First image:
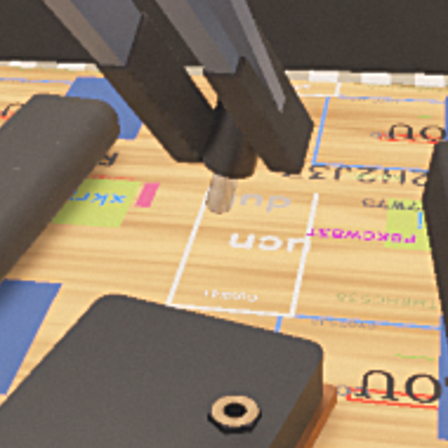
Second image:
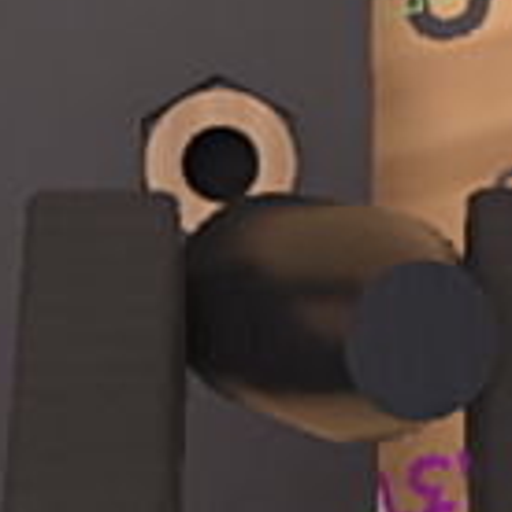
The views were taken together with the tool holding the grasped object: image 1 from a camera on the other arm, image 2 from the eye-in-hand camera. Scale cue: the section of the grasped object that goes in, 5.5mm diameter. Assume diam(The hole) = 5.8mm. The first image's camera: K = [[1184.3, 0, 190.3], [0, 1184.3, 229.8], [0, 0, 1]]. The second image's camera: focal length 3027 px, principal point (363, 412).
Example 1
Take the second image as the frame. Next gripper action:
Swing the grasped object's rear end 13 degrees left and 5 degrees down in the image, pivoting on its leading end. Move the grasped object 4 mm right. Then push it straight in.

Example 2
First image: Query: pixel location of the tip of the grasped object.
(216, 208)

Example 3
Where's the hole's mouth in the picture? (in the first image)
(234, 410)

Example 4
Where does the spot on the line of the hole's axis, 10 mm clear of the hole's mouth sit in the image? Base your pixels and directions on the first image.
(234, 376)

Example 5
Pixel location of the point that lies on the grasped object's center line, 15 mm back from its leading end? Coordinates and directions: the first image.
(233, 148)

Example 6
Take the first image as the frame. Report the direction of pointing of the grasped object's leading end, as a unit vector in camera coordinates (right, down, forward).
[-0.21, 0.82, 0.53]

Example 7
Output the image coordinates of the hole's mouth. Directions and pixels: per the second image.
(220, 164)

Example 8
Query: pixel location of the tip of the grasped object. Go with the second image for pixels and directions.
(212, 283)

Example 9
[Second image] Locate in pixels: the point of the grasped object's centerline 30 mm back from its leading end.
(397, 334)

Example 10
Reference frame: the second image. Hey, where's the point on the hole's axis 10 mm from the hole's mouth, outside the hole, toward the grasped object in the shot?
(228, 182)

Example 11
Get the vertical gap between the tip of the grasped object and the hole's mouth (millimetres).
54 mm

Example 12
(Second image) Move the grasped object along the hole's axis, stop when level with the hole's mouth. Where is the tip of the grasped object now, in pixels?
(171, 162)

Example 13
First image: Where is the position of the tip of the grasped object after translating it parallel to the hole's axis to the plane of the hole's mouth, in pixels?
(221, 406)

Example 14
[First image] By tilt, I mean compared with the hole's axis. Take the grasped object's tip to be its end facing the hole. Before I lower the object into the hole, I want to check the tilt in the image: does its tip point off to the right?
No

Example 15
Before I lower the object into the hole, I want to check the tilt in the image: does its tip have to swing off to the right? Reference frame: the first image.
Yes
